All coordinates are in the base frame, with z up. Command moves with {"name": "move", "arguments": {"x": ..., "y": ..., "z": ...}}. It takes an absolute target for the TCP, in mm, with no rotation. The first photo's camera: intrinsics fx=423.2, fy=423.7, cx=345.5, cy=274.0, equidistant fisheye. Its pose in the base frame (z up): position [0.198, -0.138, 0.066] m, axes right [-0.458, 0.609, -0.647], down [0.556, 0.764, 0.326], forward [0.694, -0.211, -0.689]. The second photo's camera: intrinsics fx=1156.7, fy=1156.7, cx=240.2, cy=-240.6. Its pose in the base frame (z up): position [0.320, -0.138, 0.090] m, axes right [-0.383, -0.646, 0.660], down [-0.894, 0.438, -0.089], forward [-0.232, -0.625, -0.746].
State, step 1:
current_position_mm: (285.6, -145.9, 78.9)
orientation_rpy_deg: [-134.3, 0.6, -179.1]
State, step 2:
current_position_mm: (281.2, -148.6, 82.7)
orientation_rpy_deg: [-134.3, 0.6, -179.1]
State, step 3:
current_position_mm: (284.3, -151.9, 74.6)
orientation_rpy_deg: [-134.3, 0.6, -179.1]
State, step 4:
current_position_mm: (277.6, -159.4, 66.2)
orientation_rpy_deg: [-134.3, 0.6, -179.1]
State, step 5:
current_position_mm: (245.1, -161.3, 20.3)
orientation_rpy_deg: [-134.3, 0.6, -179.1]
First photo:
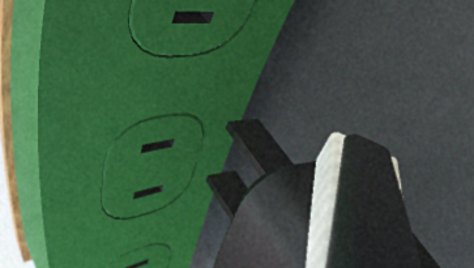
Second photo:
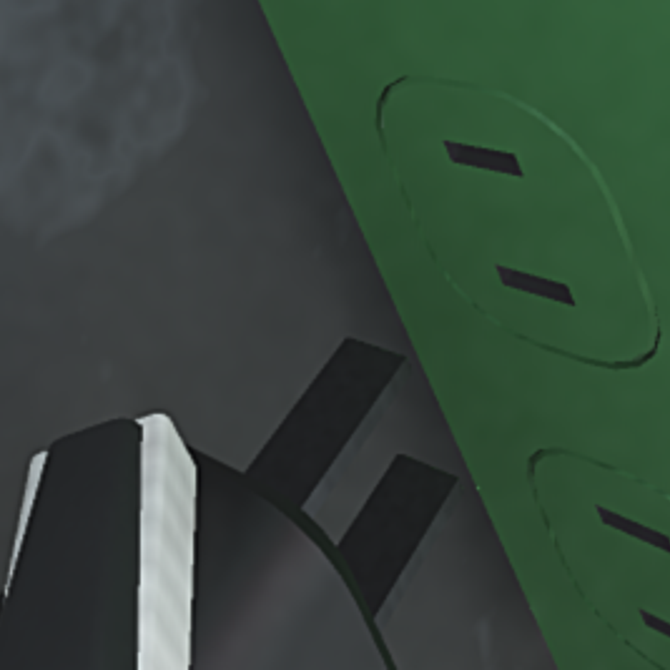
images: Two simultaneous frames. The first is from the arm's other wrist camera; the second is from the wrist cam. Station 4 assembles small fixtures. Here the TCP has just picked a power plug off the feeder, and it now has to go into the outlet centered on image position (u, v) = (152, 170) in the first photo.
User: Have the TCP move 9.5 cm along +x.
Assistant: {"name": "move", "arguments": {"x": 340.1, "y": -161.3, "z": 20.3}}
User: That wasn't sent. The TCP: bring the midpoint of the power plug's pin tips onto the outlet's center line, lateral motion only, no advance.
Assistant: {"name": "move", "arguments": {"x": 257.6, "y": -161.3, "z": 28.9}}
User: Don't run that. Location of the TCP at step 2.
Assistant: (281.2, -148.6, 82.7)
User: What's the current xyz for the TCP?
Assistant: (245.1, -161.3, 20.3)
